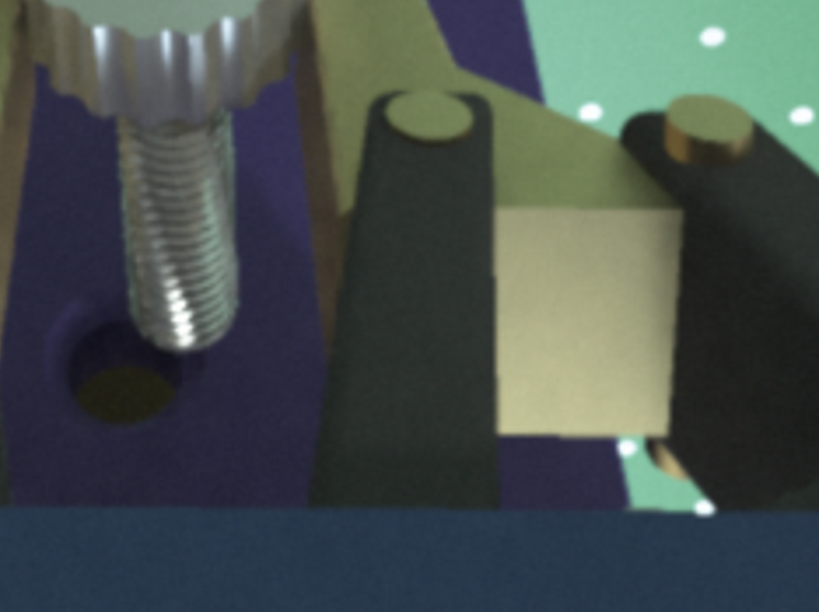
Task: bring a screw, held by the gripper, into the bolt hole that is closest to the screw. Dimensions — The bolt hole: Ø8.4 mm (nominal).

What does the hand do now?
Tilt the screw's rear end 2 deg to the right, pivoting on its leading end. Shift the screw 4.4 mm to the left and 3.8 mm toward the viewer. Then slide it straight in.
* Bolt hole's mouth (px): (124, 355)
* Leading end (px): (184, 305)
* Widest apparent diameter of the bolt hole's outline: 116 px
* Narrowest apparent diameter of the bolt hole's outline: 105 px
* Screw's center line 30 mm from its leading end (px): (168, 12)
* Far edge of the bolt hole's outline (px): (124, 304)
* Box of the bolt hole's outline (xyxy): [66, 304, 181, 409]
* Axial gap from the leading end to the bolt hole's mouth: 0.3 mm
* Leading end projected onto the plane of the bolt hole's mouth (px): (184, 307)
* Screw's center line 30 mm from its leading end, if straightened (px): (184, 6)
